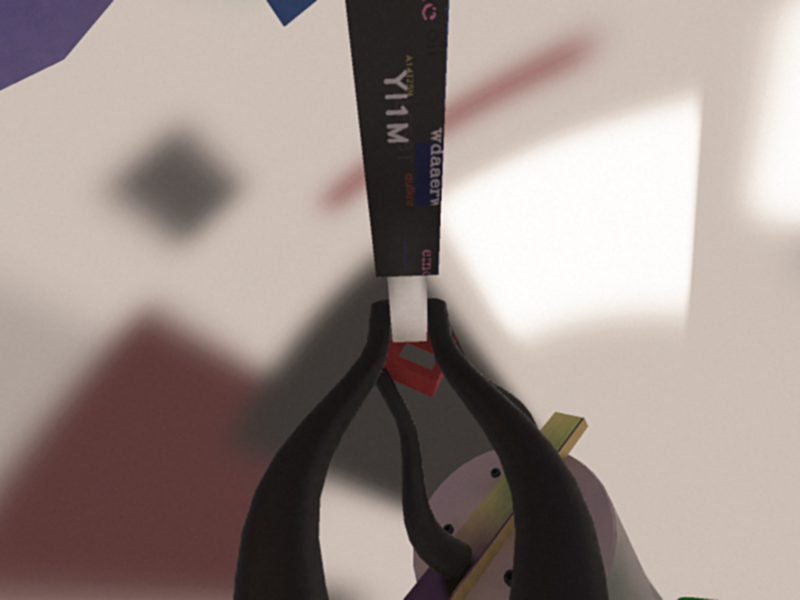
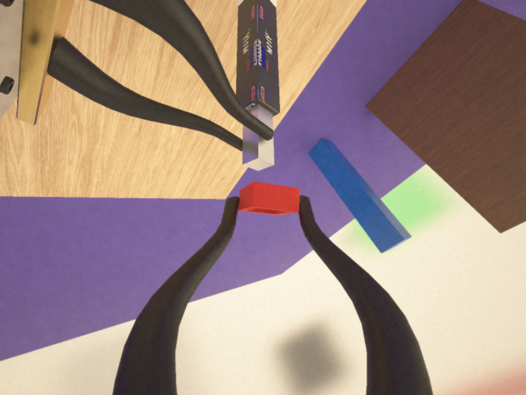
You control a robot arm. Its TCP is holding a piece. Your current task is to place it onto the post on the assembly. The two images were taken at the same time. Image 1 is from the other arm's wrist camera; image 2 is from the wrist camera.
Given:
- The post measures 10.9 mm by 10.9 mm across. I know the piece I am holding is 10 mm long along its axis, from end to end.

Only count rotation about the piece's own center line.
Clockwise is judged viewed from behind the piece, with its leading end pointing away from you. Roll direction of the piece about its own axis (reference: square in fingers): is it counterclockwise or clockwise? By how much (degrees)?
Clockwise, 22 degrees

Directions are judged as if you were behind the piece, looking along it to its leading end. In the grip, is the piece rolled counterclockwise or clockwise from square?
Clockwise
